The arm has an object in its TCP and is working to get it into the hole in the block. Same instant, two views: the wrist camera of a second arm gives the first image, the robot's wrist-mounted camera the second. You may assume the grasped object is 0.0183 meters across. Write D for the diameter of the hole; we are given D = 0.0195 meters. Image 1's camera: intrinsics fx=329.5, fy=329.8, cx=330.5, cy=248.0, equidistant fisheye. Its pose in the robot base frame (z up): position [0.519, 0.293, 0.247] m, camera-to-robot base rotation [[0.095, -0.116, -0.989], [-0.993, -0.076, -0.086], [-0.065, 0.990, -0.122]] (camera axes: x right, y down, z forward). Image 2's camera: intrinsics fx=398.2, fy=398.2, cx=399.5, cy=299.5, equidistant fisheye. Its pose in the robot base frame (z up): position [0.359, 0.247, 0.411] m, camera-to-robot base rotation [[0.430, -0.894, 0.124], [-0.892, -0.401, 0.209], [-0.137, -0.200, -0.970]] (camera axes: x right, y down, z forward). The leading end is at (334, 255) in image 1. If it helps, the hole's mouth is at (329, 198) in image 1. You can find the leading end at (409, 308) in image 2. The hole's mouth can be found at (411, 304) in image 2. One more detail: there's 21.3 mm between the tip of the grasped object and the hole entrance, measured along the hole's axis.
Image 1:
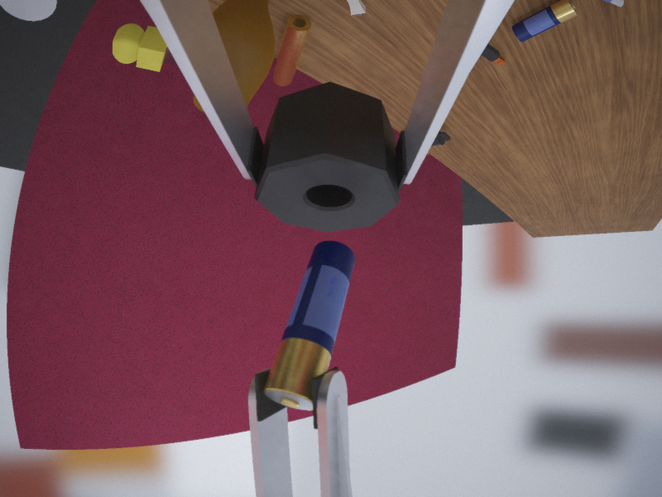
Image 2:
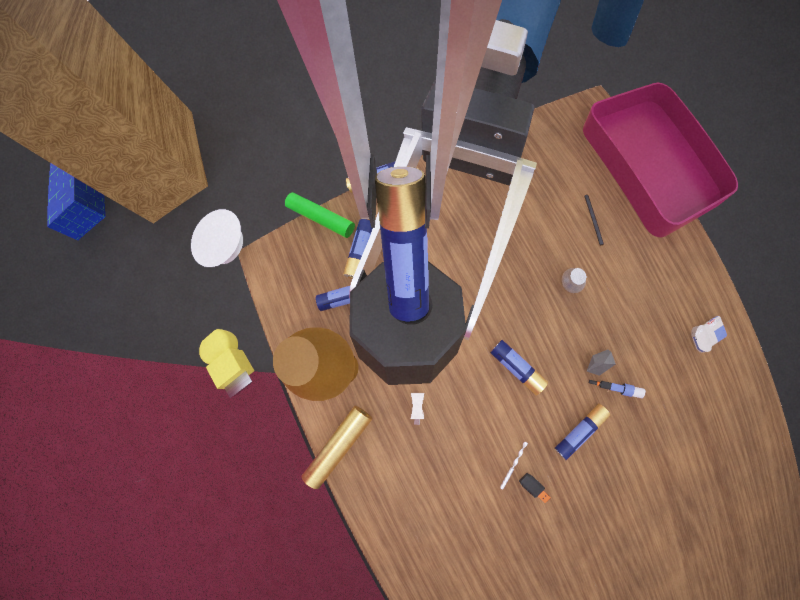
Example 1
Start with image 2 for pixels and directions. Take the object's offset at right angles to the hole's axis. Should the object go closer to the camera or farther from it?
Farther
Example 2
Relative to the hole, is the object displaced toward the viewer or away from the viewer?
Toward the viewer
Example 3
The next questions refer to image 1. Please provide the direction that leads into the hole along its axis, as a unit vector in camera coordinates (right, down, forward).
[0.04, -0.93, 0.38]
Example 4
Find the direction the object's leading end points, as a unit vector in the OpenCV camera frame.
[0.22, -0.71, 0.67]
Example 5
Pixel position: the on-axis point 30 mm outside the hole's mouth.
(325, 265)
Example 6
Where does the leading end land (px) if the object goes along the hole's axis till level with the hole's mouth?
(335, 211)
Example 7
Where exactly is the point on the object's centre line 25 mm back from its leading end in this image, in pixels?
(320, 302)
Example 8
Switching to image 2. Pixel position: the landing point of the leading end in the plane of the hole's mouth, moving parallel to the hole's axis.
(409, 325)
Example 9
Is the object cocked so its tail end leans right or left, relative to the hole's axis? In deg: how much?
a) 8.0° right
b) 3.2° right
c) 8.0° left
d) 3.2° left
d
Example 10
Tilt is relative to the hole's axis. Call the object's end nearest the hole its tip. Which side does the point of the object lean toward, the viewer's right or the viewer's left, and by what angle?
The viewer's right, 3.2°
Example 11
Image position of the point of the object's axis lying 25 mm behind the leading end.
(406, 263)
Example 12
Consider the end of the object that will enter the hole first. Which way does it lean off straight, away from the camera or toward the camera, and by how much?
Toward the camera, 23.6°
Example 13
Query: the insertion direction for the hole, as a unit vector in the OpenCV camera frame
[0.02, 0.43, 0.90]
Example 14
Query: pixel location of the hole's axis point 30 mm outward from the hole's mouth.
(411, 276)
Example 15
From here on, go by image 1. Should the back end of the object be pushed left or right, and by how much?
Right, 11.1°
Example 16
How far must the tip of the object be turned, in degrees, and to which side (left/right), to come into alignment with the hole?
11.1 degrees, left
